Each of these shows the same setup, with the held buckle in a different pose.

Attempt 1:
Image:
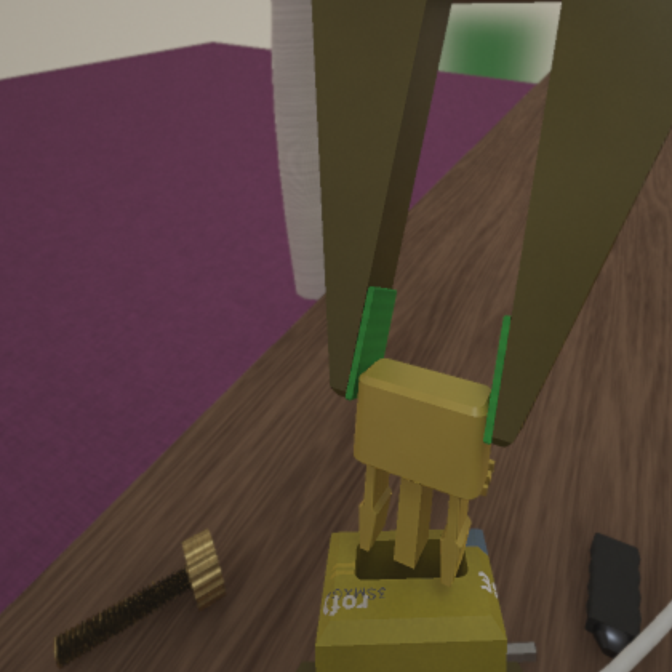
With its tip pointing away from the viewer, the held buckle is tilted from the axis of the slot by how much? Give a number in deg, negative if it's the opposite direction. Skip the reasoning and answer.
-1
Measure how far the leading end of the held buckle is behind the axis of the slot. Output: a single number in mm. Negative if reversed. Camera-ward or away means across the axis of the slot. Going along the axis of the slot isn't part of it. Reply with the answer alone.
-3.3
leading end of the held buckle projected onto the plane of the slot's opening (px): [411, 573]

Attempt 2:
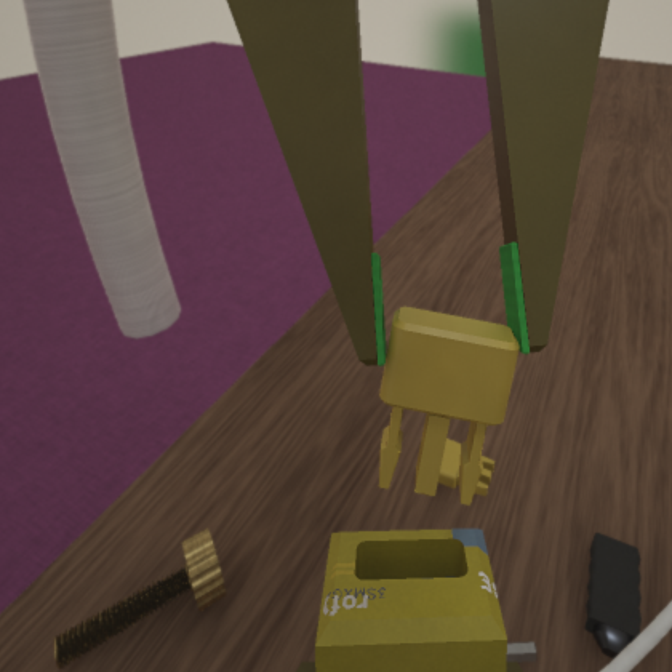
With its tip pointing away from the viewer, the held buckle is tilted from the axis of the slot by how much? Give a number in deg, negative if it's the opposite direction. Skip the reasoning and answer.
0
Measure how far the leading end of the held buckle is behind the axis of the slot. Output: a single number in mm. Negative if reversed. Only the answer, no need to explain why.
4.4
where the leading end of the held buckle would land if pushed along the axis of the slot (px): [424, 539]

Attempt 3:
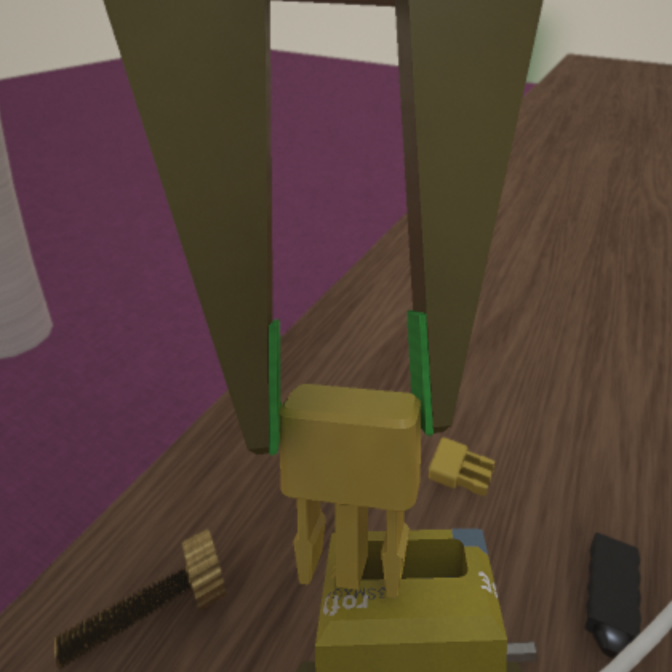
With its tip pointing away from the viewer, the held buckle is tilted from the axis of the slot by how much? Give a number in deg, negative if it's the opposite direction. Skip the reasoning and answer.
0
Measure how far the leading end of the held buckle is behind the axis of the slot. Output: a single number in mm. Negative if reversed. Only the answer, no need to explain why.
-4.5
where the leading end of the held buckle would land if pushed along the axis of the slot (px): [352, 582]
